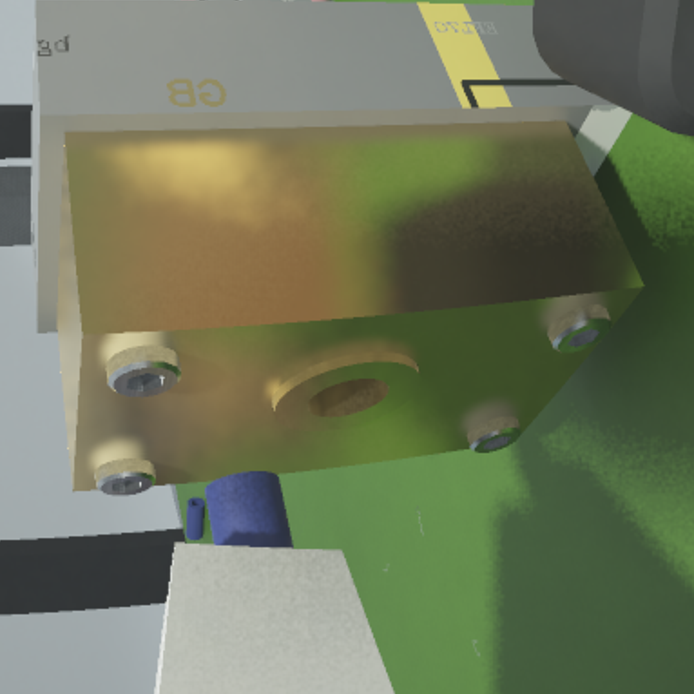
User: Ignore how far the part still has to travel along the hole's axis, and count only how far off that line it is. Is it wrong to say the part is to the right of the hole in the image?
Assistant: Yes
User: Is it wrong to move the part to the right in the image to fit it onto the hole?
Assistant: No
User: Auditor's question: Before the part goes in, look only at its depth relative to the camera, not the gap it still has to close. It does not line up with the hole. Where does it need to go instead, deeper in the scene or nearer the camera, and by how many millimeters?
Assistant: Deeper in the scene, 6.7 mm
